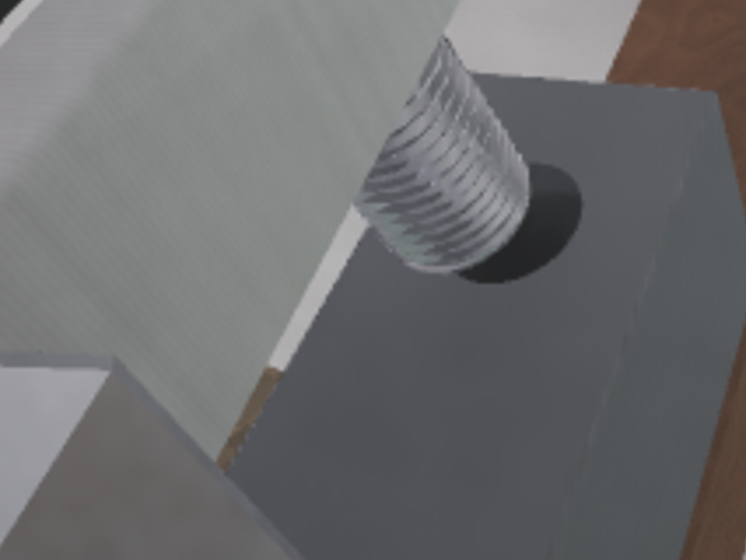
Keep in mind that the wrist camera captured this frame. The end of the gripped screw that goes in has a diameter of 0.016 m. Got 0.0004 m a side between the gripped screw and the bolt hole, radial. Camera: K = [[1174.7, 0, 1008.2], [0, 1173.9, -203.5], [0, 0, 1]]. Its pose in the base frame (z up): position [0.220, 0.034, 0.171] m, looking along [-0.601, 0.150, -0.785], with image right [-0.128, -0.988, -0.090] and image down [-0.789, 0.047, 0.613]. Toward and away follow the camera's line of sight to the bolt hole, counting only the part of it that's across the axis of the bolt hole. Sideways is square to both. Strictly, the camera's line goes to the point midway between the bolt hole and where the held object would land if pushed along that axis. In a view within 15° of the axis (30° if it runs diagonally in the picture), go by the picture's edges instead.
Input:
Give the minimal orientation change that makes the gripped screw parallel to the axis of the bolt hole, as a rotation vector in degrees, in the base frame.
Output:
[1, 8, 1]

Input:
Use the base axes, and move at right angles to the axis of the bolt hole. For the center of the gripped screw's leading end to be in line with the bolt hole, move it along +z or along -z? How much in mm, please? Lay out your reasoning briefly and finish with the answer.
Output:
Move right ≈ 4.3 mm, along [-0.10, -0.73, -0.68]
Move farther from the camera ≈ 4.5 mm, along [0.09, 0.67, -0.73]
z: 4.3 × -0.68 + 4.5 × -0.73 = -6.2 mm
Answer: 6.2 mm -z

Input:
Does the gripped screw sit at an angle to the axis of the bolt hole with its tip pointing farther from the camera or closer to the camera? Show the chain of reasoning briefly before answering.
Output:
Tip at (461,207)
10 mm back along its center line: (431,167)
If it were straight, that would be at (435,155)
The difference has a component of 8.6 px closer to the camera
At about 6.89 px/mm, that's 8.6 / 6.89 = 1.2 mm
Its tail end leans asin(1.2 / 10) = 7° that way, so its tip points farther from the camera
Answer: Farther

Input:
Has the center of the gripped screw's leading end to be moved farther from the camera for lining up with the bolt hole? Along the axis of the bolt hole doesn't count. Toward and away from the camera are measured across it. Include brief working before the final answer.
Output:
Tip at (461,207), bolt hole at (512,220)
Gap along the axis ≈ 12.5 mm
Pushed straight in, it lands at (490,266)
Its miss has a component of 29.4 px closer to the camera
Scale that way ≈ 6.53 px/mm
Offset = 29.4 / 6.53 = 4.5 mm
Answer: Yes

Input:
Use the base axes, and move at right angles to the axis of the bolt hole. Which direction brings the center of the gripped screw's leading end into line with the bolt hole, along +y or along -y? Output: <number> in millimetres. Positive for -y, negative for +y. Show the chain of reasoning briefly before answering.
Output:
Move right ≈ 4.3 mm, along [-0.10, -0.73, -0.68]
Move farther from the camera ≈ 4.5 mm, along [0.09, 0.67, -0.73]
y: 4.3 × -0.73 + 4.5 × 0.67 = -0.1 mm
Answer: 0.1

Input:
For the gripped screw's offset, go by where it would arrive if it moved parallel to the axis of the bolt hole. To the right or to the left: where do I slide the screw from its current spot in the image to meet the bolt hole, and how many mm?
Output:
To the right, 4.3 mm

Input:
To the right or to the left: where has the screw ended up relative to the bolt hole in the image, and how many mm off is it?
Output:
To the left, 4.3 mm
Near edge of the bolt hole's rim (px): (536,270)
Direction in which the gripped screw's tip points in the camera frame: [-0.02, 0.69, 0.73]
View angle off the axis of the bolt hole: 38°
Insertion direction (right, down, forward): [-0.01, 0.79, 0.62]
